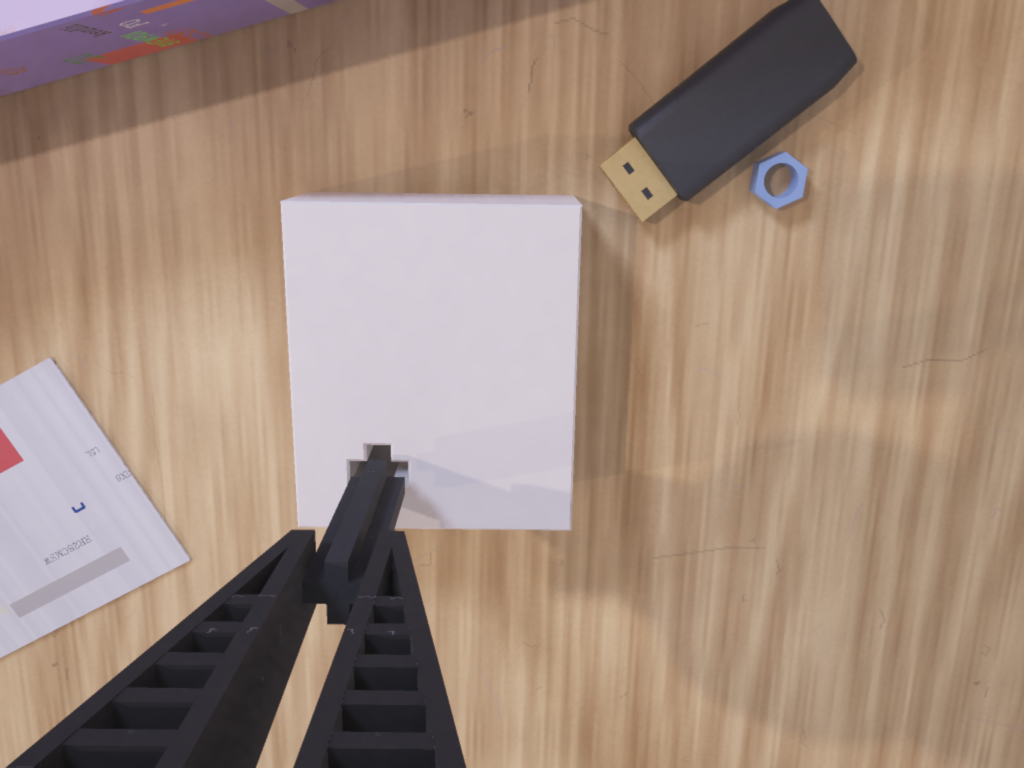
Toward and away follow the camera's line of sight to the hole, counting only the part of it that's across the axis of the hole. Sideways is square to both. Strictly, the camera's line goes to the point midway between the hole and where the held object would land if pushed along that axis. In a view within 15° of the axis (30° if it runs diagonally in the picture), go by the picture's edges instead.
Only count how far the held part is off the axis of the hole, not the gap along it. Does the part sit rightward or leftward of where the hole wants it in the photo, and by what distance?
Rightward, 1 mm

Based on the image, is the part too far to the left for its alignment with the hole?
No

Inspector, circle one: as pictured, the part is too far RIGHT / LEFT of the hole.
Right
